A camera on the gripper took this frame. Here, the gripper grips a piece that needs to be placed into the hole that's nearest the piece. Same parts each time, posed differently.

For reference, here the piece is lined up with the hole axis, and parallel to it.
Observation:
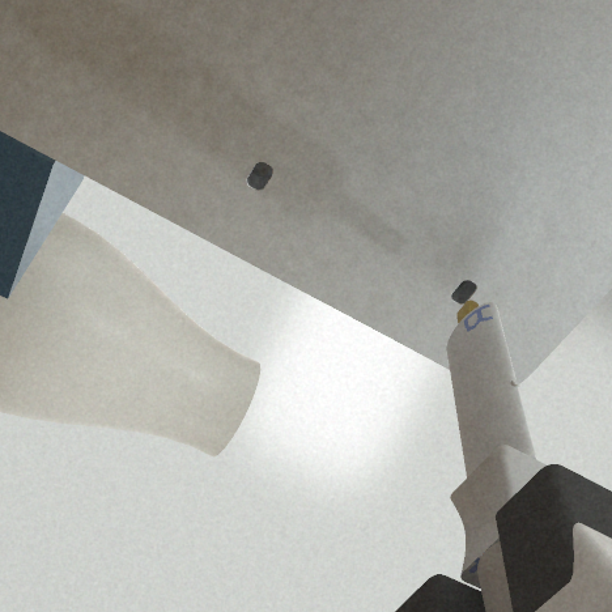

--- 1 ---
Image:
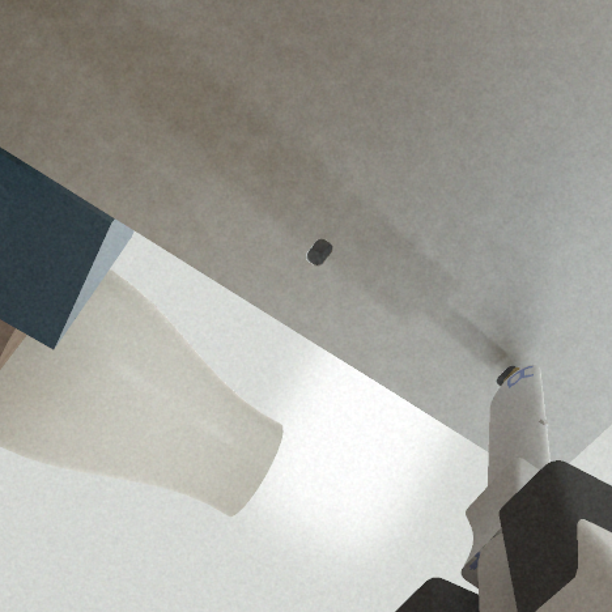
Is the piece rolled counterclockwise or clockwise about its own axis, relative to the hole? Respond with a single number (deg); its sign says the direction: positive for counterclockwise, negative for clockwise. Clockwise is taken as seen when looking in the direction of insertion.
1

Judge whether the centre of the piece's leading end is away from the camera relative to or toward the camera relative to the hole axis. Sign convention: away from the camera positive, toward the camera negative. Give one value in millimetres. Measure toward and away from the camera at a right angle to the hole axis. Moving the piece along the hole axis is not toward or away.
-0.6

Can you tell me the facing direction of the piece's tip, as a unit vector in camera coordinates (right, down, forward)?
[0.16, -0.33, 0.93]

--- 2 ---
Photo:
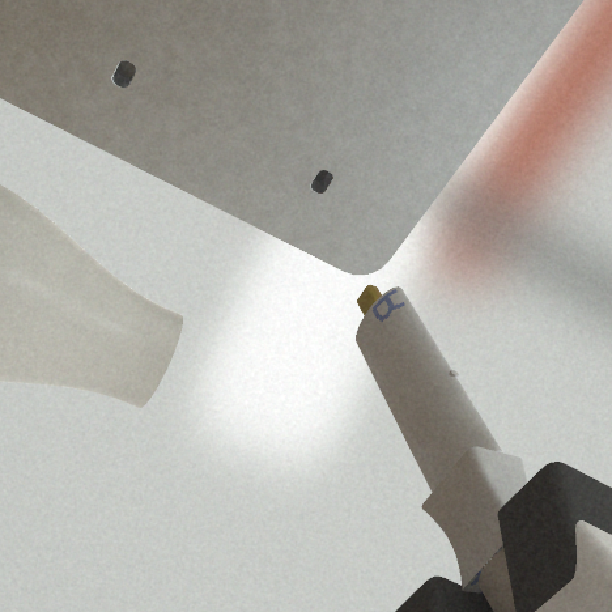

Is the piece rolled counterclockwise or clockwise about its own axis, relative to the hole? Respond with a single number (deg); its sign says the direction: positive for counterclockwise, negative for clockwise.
0

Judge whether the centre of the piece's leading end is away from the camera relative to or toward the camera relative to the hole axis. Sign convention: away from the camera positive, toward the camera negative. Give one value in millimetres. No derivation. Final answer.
4.1

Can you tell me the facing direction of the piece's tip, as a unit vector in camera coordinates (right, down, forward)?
[-0.31, -0.59, 0.74]

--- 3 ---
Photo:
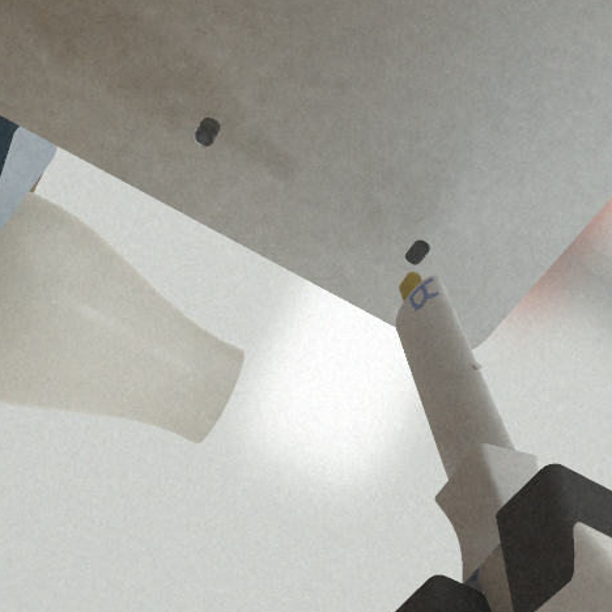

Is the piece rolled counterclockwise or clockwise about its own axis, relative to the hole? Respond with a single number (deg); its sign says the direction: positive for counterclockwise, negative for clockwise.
5

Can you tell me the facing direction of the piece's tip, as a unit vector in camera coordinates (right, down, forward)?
[-0.18, -0.63, 0.76]

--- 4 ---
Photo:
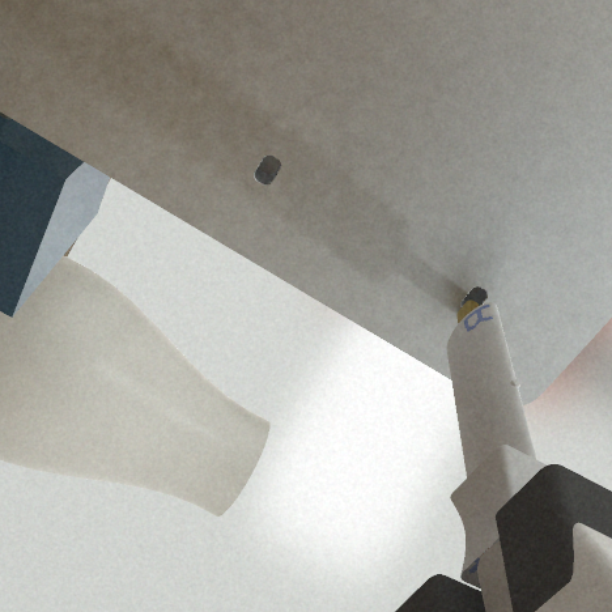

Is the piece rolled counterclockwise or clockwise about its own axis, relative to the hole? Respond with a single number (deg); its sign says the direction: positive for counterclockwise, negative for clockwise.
1

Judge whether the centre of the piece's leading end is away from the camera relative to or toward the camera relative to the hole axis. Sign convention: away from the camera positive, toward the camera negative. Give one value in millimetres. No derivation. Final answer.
1.1

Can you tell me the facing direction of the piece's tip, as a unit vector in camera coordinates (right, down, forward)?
[0.00, -0.55, 0.84]

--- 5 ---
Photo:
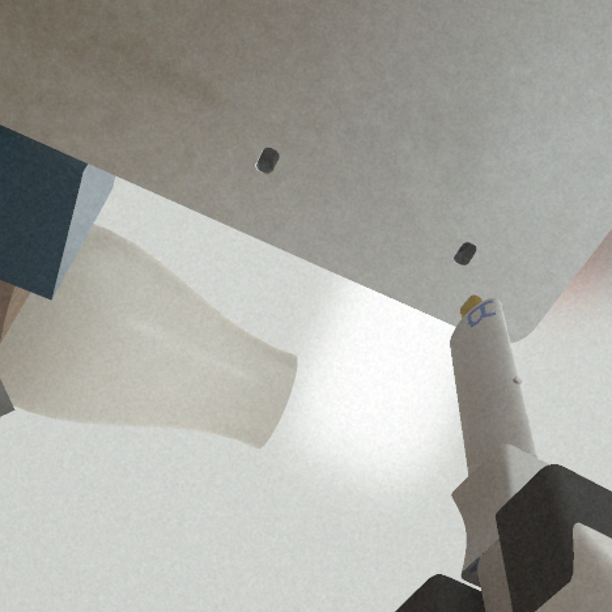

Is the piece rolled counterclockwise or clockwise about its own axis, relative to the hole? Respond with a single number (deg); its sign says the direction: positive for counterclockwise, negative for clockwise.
-5

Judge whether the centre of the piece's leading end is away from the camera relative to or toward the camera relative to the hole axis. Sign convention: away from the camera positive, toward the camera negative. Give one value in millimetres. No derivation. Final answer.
-1.2

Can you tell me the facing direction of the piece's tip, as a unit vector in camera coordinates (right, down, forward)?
[0.01, -0.56, 0.83]

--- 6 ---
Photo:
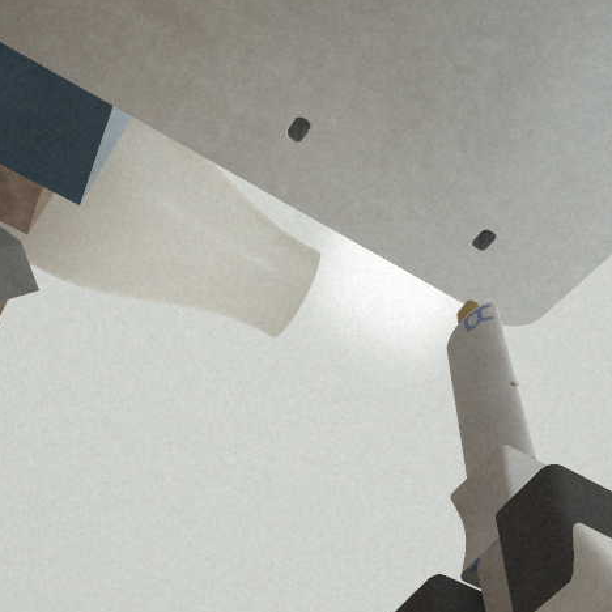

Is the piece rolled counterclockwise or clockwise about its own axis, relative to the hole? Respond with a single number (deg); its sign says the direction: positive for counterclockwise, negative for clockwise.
0

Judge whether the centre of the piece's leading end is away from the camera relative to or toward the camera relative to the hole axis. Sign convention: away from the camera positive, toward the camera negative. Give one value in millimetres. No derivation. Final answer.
-1.7

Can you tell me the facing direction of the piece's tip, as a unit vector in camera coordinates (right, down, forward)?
[0.00, -0.55, 0.84]

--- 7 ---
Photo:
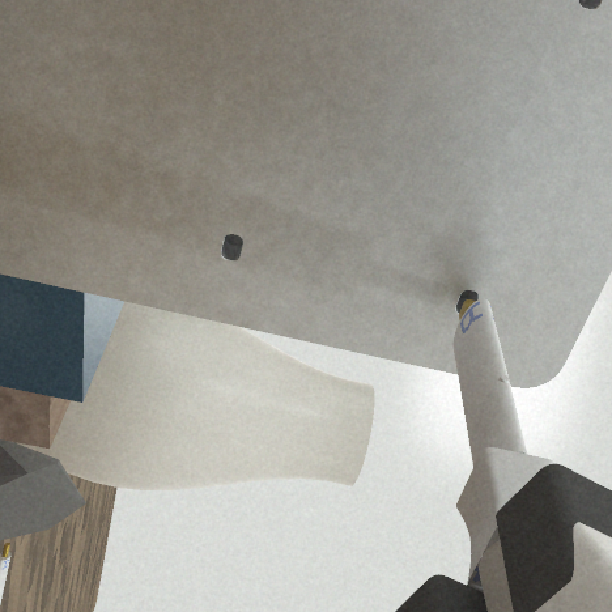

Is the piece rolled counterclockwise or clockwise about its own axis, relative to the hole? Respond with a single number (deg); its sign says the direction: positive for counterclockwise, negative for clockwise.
0

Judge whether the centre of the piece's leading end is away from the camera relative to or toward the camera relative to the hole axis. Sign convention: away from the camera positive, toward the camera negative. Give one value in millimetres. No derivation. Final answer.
0.1

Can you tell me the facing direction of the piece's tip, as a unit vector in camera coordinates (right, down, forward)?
[0.00, -0.55, 0.84]
